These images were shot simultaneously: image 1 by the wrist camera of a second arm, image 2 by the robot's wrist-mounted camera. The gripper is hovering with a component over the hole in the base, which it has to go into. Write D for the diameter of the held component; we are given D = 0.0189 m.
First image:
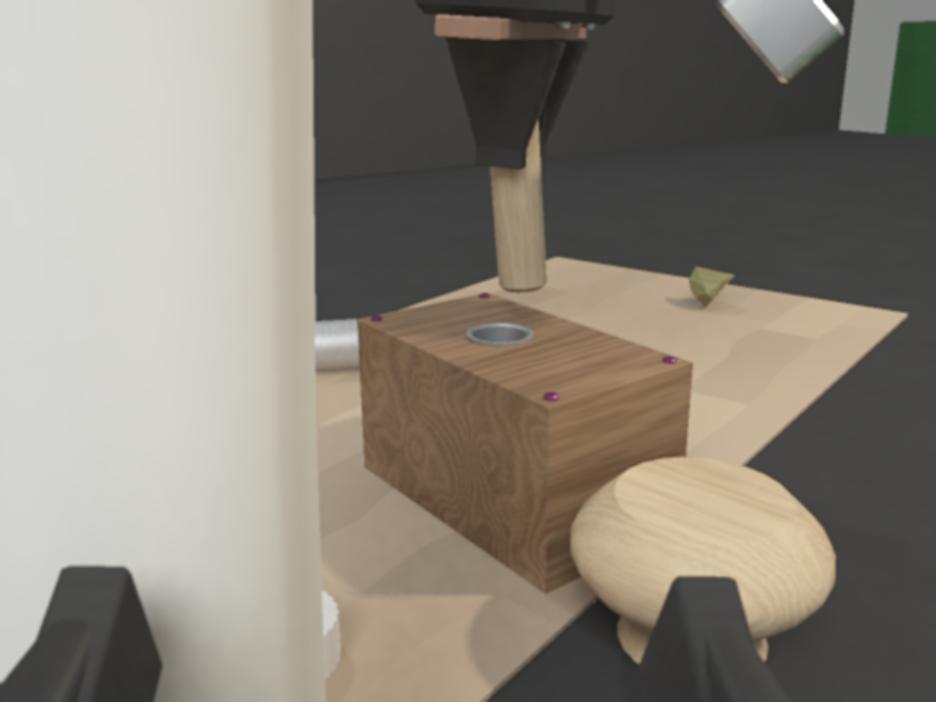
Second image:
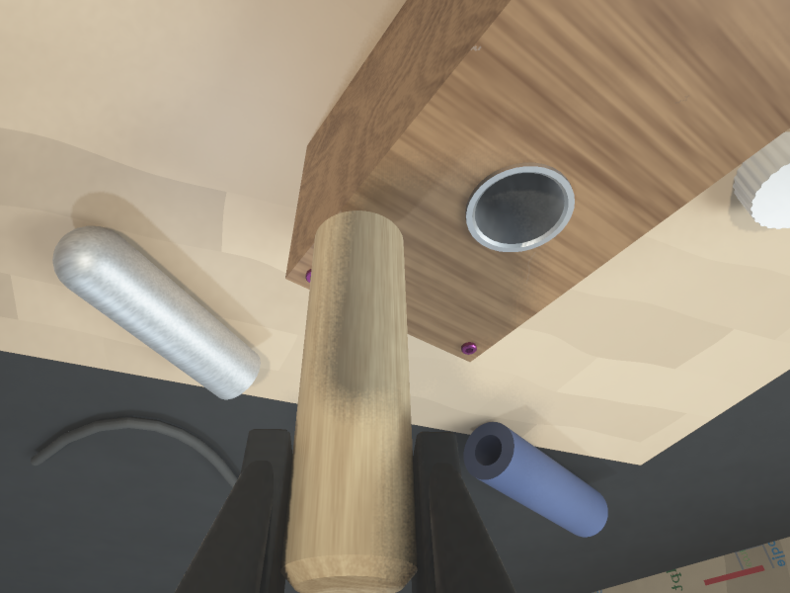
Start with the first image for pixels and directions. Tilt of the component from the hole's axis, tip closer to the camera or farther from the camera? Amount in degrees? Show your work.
If it were straight, the component would be seen about 75° from end-on
It's seen about 76° from end-on
Its rear end leans 76 - 75 = 1° farther from the camera, so its tip points closer to the camera
=> Closer, 1 degree

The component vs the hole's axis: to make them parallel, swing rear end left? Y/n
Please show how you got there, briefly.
Tip at [523, 288]
30 mm back along its center line: [518, 212]
If it were straight, that would be at [523, 212]
The difference has a component of 5.6 px left
At about 2.62 px/mm, that's 5.6 / 2.62 = 2.1 mm
Its rear end leans asin(2.1 / 30) = 4° that way, so its tip points right
=> No

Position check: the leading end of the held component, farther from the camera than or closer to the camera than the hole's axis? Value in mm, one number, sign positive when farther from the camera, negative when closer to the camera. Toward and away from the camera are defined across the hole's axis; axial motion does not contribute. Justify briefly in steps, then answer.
The first image: tip at [523, 288], hole at [500, 332]
The second image: tip at [359, 237], hole at [519, 212]
Let g be the gap along the axis, d the offset away from the first image's camera, and s the offset to the right in the first image
s ≈ 8.5 mm
In the first image it looks 17.6 mm out along the axis: 0.95 g + 0.31 d = 17.6
In the second image it looks -33.4 mm across the axis (right is positive): -0.99 d + 0.13 s = -33.4
Solving: g = 7.2 mm, d = 34.9 mm
=> 34.9

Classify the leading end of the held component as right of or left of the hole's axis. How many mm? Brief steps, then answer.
Tip at [523, 288], hole at [500, 332]
Gap along the axis ≈ 7.2 mm
Pushed straight in, it lands at [522, 305]
Its miss has a component of 22.6 px right
Scale that way ≈ 2.65 px/mm
Offset = 22.6 / 2.65 = 8.5 mm
=> Right, 8.5 mm
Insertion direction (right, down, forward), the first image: [0.01, 0.95, 0.32]
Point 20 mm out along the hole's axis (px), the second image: [538, 274]
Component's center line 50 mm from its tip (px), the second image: [352, 463]
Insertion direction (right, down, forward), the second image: [-0.02, -0.73, 0.68]
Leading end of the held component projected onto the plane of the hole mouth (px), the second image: [360, 216]
